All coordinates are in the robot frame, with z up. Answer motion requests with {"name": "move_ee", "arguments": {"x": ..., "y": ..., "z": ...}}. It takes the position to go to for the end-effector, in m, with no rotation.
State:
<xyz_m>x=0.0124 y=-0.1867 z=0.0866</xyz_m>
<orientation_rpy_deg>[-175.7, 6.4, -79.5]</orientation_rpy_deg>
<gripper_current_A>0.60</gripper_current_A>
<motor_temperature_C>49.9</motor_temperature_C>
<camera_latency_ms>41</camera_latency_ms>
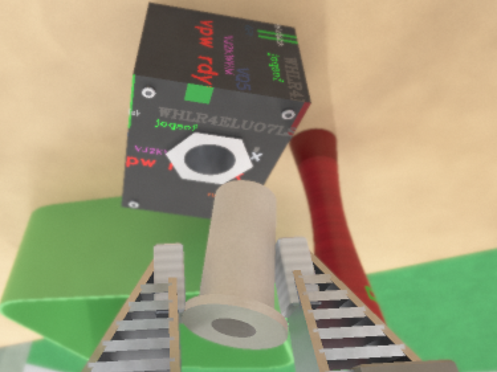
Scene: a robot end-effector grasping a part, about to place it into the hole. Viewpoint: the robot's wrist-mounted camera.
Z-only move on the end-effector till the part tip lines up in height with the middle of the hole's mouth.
{"name": "move_ee", "arguments": {"x": 0.0124, "y": -0.1867, "z": 0.0571}}
